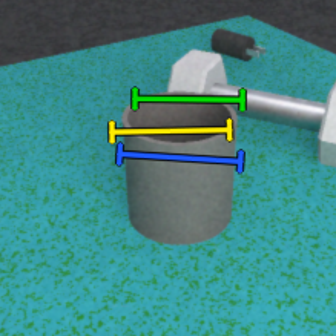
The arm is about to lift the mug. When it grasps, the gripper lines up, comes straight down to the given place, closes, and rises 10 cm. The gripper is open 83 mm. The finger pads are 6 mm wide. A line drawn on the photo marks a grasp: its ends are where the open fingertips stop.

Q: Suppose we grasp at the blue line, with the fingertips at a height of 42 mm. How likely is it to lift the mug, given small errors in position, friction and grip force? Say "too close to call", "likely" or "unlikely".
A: likely
